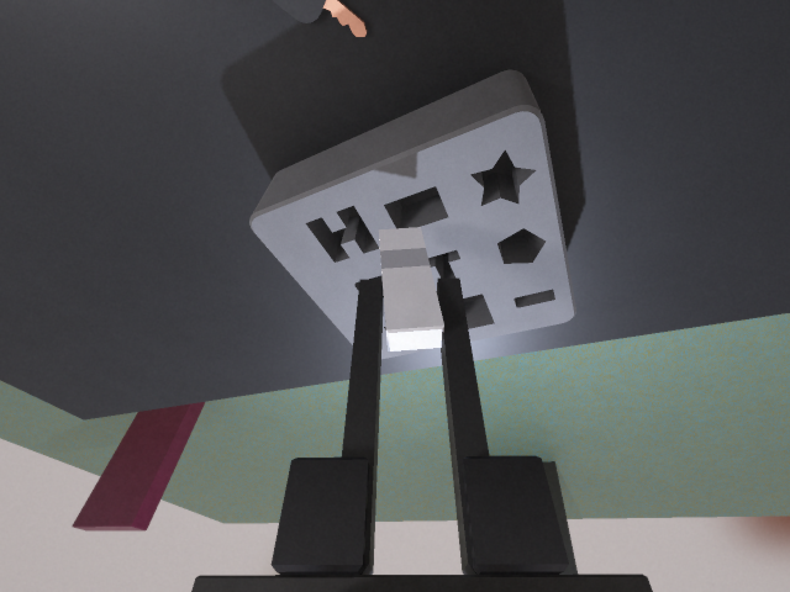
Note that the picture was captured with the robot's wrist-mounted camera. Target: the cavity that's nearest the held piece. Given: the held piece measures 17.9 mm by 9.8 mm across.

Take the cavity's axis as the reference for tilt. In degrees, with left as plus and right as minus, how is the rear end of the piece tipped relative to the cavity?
-8°
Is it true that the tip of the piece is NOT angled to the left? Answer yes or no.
no
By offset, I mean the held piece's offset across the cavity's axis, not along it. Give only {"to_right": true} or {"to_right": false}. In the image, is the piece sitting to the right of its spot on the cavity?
{"to_right": false}
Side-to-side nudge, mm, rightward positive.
6 mm
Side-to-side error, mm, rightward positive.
-6 mm
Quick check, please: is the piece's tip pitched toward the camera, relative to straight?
No
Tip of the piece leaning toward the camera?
No
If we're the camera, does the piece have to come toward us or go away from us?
toward us
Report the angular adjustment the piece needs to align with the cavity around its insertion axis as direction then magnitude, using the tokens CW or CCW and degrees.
CCW 23
